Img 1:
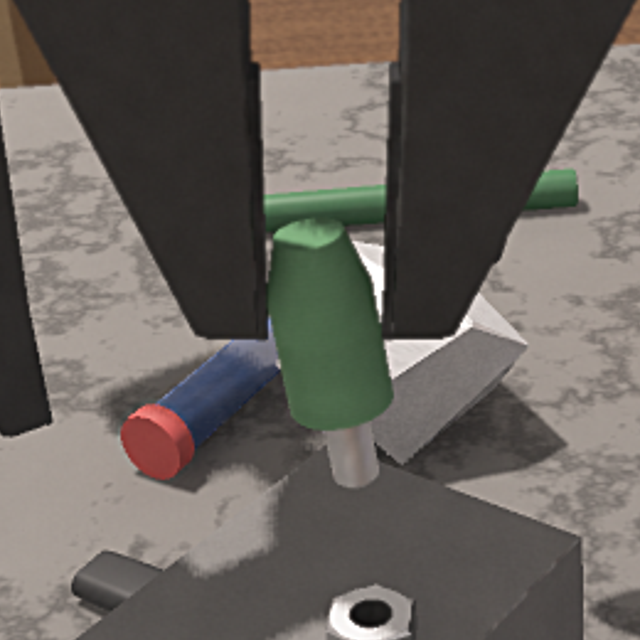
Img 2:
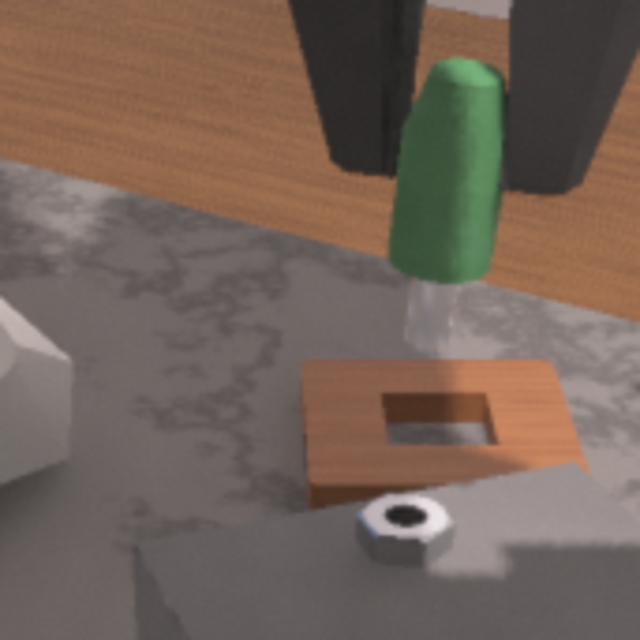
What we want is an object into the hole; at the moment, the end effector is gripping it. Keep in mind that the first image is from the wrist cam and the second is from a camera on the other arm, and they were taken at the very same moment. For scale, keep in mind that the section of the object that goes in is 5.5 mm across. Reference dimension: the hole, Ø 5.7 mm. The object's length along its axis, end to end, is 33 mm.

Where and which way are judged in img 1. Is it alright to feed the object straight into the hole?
Not yet. Swing the object's upper end 5.1° right, pivoting on its tip. Shift the object 2.1 mm to the far side. Then guide it straight in.
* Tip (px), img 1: x=357, y=479
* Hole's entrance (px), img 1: x=370, y=613
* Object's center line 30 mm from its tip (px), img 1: x=312, y=255
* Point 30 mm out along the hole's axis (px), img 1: x=352, y=416
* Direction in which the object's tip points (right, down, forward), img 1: [0.18, 0.87, 0.46]
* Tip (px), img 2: x=425, y=345
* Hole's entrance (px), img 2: x=405, y=516
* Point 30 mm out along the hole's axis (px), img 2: x=420, y=292
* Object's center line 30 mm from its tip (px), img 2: x=463, y=96
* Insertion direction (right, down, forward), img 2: [-0.01, 0.79, 0.61]
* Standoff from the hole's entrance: 22.5 mm
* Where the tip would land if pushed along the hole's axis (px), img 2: x=413, y=508
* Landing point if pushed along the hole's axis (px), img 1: x=371, y=625
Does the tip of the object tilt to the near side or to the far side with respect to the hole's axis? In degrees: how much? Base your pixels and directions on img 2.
Far side, 2.8°
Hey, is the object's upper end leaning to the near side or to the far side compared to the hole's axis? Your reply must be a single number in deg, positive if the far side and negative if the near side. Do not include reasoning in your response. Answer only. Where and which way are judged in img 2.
-2.8
